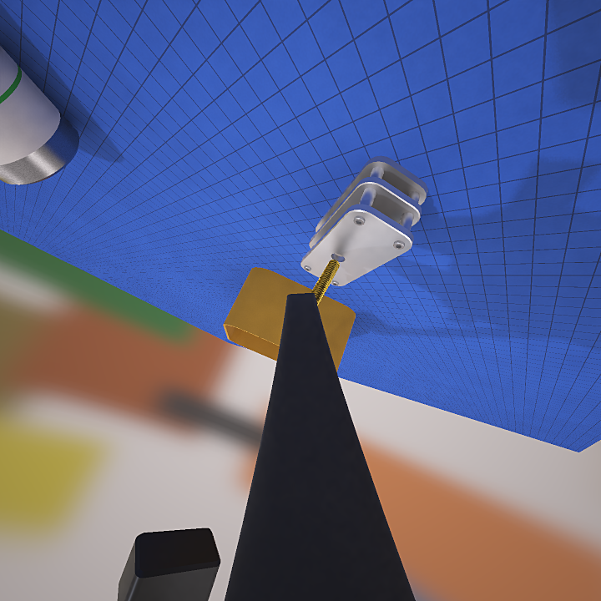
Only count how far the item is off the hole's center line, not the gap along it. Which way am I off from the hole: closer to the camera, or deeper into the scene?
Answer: Deeper into the scene.

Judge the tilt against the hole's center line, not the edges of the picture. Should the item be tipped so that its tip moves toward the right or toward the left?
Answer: Its tip should move toward the left.

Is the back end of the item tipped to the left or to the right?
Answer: left

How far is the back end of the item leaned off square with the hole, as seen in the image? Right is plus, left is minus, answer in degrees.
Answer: -5°

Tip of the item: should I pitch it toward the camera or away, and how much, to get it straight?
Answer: Toward, 21°

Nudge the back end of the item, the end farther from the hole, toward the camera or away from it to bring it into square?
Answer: Away from it

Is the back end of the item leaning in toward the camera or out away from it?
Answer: toward
